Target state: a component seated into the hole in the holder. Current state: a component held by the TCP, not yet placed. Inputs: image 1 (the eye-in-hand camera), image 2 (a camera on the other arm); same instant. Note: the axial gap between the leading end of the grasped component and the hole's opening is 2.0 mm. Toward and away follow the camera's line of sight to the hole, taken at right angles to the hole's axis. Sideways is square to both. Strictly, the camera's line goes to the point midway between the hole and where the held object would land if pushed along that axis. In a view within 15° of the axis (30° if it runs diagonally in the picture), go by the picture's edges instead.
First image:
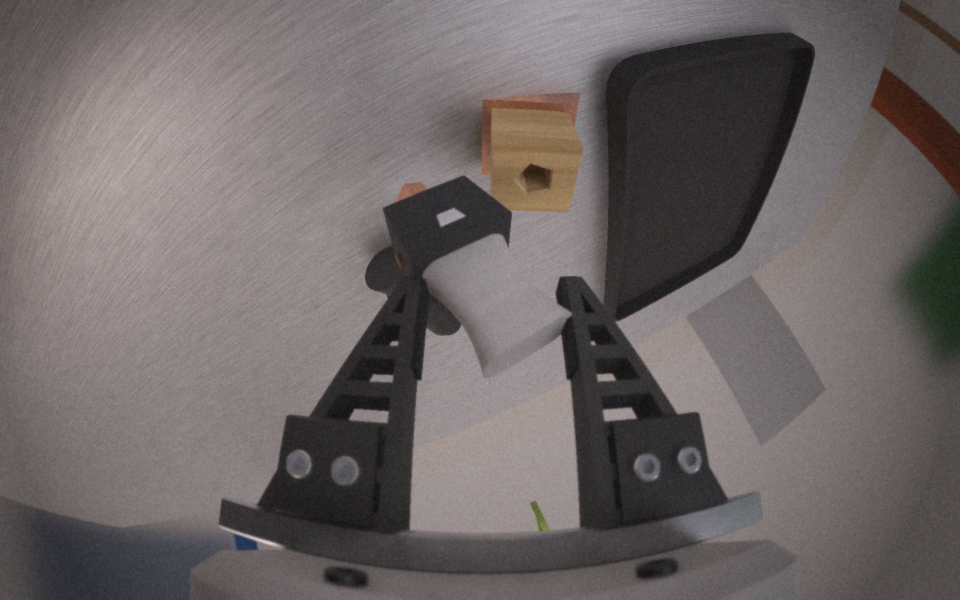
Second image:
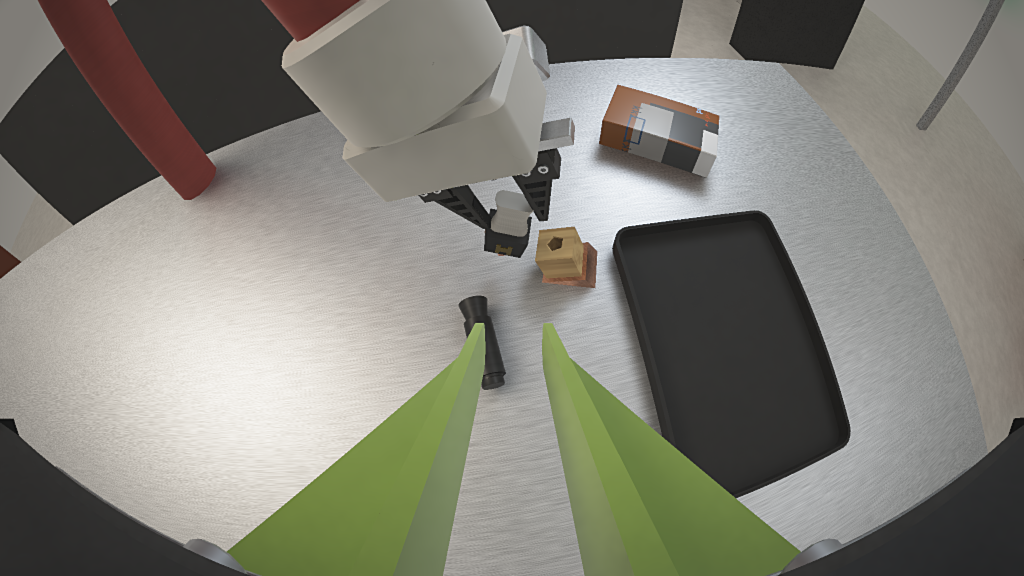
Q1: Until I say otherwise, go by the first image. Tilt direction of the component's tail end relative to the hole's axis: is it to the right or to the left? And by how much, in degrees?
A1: right, 33 degrees
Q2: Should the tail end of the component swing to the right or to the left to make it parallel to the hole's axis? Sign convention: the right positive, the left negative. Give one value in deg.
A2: -33
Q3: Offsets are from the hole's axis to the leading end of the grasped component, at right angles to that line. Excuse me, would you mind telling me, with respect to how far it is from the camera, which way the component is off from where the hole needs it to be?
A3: Too far from the camera
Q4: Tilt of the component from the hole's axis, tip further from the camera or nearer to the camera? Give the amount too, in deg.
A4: 0 degrees
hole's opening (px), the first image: [534, 180]
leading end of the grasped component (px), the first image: [410, 193]
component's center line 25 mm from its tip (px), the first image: [456, 251]
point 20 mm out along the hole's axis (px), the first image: [544, 231]
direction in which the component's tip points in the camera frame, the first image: [-0.53, -0.71, 0.46]
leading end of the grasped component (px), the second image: [501, 251]
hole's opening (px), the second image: [555, 243]
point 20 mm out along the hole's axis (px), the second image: [543, 223]
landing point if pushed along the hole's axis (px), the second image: [503, 252]
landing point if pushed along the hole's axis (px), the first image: [411, 188]
